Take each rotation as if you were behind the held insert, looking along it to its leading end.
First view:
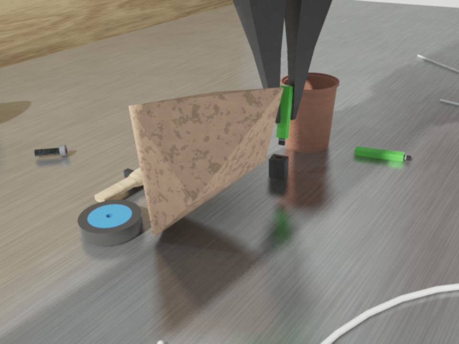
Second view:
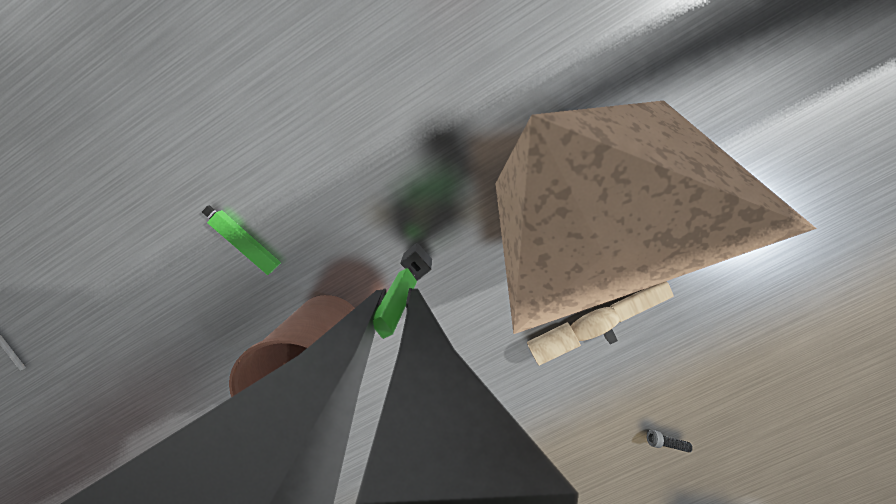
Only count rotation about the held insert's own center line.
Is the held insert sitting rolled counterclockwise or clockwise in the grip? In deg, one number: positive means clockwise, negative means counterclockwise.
-30.9
